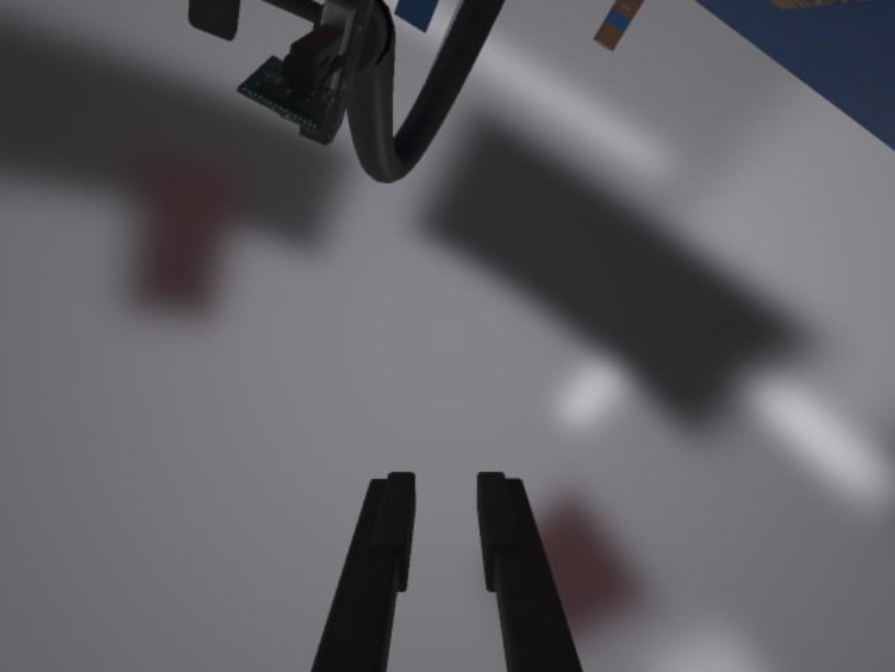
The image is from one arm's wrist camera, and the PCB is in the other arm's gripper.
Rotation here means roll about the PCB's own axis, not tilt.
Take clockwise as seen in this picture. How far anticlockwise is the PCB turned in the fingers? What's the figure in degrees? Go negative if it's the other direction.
-7

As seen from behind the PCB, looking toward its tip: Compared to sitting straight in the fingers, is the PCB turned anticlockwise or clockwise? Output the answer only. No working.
Anticlockwise

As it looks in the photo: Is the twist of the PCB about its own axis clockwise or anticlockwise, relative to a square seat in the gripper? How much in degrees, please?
Clockwise, 7°
